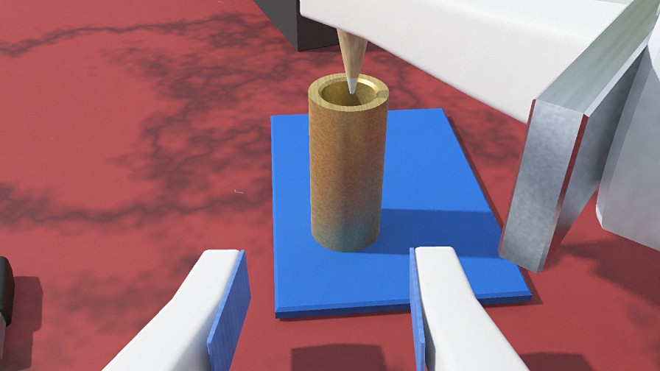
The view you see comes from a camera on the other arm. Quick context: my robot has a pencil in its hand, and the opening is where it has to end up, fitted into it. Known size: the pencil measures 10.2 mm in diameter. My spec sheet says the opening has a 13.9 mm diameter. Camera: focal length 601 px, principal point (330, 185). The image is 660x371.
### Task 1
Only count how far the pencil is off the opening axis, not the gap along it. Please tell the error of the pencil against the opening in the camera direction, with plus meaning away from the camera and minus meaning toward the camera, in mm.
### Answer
-1.2 mm
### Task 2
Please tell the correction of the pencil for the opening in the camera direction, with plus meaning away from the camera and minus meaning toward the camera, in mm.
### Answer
+1.2 mm
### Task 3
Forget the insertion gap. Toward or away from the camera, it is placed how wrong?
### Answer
Too much toward the camera
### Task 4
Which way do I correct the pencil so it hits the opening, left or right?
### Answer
left
